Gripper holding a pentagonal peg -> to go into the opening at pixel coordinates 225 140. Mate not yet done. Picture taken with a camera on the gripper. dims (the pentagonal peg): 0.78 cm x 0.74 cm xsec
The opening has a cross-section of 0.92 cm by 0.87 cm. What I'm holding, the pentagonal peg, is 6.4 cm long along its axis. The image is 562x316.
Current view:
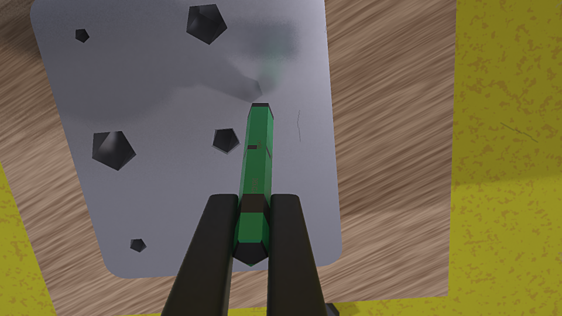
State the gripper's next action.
Swing the pentagonal peg's back end 3° to the left and 3° nearer to the camera, pivoting on its leading end. Roll it 6° anticlockwise, as seen from its back end. Move the pentagonal peg 9 mm to the left and 18 mm further from the camera. Then slide it straight in.

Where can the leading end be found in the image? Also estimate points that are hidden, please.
[260, 112]

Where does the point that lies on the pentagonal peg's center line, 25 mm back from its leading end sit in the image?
[257, 154]

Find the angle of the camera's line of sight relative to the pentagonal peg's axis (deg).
27

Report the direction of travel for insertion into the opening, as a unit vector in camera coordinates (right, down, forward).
[0.03, -0.45, 0.89]

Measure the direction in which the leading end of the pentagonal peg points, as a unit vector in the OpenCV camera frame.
[0.00, -0.51, 0.86]

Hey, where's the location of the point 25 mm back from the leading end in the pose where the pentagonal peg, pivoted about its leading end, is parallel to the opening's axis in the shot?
[254, 149]

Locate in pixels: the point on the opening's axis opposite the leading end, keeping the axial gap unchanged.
[220, 157]

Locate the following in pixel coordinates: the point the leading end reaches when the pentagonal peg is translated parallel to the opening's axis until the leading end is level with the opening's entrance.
[263, 97]
